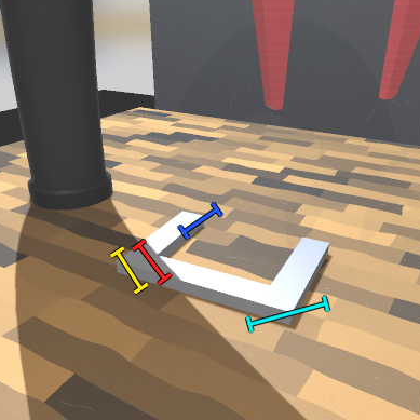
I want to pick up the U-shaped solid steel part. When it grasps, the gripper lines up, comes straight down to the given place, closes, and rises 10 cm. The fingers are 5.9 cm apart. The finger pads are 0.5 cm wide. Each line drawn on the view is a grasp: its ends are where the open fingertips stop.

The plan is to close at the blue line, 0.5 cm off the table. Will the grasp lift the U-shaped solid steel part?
No.
